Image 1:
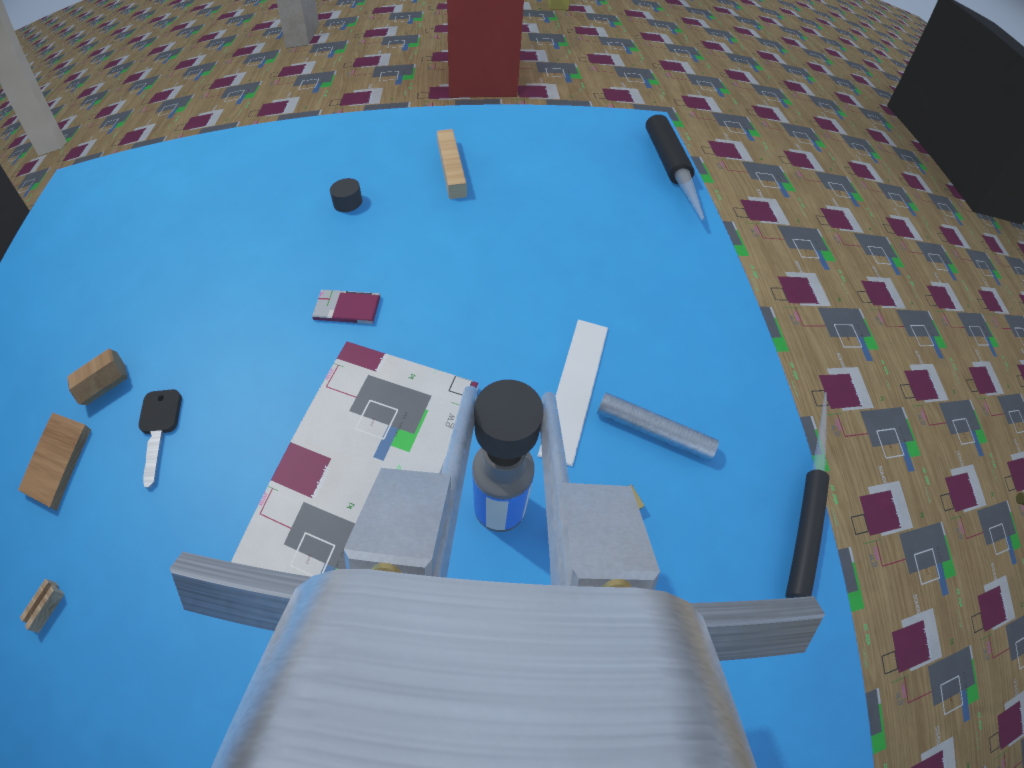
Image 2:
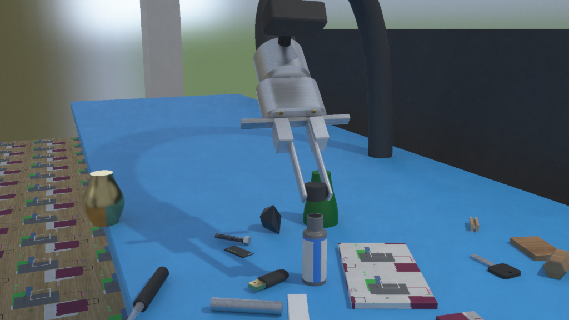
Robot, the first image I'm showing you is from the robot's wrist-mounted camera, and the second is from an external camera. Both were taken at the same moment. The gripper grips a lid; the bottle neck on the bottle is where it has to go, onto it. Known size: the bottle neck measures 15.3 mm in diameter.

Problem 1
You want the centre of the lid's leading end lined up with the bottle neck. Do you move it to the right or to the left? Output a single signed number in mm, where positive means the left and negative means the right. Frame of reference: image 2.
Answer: -0.1
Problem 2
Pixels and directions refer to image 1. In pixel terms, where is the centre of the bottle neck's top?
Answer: (505, 449)
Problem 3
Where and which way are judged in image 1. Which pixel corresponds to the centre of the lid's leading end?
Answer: (506, 429)
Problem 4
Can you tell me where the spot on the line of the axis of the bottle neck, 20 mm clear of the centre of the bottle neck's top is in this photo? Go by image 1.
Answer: (507, 423)
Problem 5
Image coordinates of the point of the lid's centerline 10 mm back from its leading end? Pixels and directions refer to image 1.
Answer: (508, 415)
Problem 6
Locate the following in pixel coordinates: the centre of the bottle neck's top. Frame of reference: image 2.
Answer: (315, 215)
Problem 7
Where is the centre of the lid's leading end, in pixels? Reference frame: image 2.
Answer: (315, 198)
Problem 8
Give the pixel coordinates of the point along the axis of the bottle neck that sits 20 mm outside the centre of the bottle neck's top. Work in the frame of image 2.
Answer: (315, 195)
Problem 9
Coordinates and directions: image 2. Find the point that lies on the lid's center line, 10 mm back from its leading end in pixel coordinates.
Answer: (315, 188)
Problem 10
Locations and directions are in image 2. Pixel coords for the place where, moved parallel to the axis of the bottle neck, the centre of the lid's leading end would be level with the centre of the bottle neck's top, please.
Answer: (314, 215)
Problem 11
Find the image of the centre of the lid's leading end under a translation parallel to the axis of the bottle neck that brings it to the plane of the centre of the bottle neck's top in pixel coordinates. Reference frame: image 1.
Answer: (505, 450)
